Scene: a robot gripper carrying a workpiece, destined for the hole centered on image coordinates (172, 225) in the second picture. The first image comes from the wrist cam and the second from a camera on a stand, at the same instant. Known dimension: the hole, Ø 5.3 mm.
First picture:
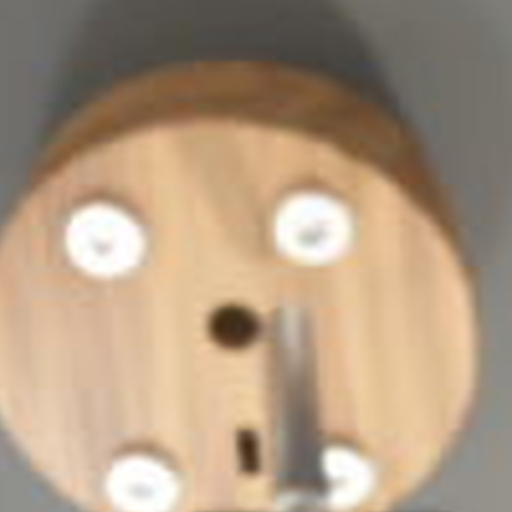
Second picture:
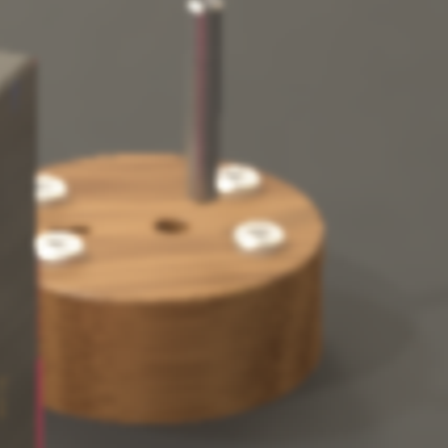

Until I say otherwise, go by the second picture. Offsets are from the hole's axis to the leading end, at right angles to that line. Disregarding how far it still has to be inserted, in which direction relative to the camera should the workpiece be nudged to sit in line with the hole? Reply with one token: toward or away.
away
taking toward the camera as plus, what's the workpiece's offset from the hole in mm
+5 mm
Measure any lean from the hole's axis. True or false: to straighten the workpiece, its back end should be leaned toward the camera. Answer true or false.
false
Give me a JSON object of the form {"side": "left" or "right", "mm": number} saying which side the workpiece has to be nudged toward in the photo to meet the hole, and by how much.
{"side": "left", "mm": 4}
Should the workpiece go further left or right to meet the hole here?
left
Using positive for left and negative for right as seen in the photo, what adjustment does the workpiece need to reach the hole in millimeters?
+4 mm
